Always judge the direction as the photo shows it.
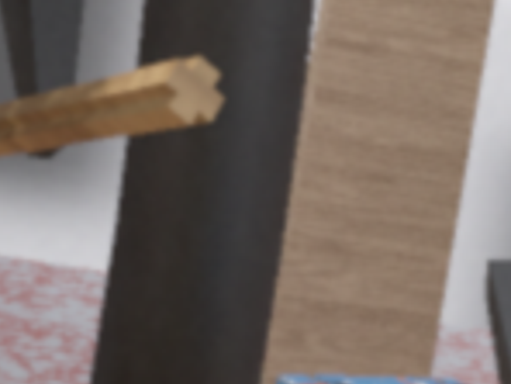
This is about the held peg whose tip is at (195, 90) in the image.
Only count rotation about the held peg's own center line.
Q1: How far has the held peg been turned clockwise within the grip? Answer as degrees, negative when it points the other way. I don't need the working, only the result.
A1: 31
